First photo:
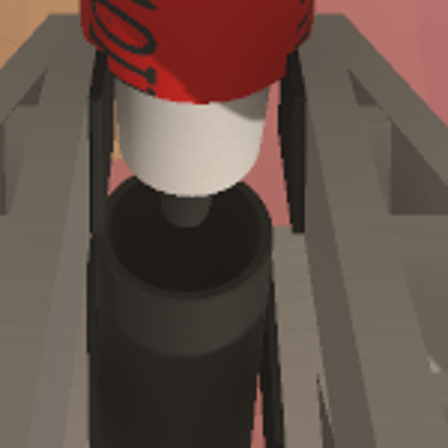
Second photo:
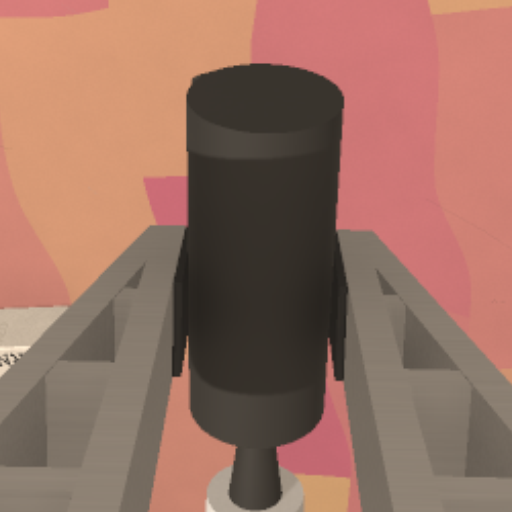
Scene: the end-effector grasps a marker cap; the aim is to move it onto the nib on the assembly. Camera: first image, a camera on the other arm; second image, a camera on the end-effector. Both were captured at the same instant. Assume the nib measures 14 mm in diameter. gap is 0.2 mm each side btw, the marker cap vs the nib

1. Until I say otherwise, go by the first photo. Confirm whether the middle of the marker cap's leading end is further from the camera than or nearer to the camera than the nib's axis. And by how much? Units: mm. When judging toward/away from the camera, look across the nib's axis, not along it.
0.0 mm
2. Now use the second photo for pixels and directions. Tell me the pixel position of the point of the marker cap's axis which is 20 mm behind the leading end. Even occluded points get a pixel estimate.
(260,271)
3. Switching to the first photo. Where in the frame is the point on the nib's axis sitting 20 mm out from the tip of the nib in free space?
(178,323)
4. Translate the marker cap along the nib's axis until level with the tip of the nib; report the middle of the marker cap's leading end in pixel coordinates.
(186,208)
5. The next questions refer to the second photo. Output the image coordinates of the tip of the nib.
(256,425)
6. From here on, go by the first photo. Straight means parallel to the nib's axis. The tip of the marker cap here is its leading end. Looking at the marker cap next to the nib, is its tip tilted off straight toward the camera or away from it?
Its tip is tilted off away from the camera.
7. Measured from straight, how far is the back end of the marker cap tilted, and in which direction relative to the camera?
3.5°, toward the camera
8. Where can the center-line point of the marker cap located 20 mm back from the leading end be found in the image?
(178,351)
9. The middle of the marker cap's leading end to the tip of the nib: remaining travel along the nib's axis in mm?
3.3 mm
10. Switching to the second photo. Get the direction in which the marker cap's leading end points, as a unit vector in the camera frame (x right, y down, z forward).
[-0.03, 0.85, 0.53]
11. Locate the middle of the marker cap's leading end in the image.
(256,404)
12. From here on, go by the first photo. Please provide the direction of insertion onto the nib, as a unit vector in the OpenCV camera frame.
[0.04, -0.68, -0.74]
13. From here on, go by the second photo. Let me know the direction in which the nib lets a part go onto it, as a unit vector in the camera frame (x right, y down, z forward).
[-0.03, 0.88, 0.48]
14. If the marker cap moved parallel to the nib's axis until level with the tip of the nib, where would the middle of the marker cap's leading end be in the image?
(256,425)
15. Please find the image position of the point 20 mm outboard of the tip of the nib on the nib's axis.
(259,290)
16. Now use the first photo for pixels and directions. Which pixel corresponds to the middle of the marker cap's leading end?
(184,229)
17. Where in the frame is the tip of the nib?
(185,208)
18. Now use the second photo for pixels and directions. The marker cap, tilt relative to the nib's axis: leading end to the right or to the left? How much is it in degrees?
Left, 0.2 degrees
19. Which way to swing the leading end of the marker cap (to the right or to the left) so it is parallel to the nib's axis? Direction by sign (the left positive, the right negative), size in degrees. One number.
-0.2
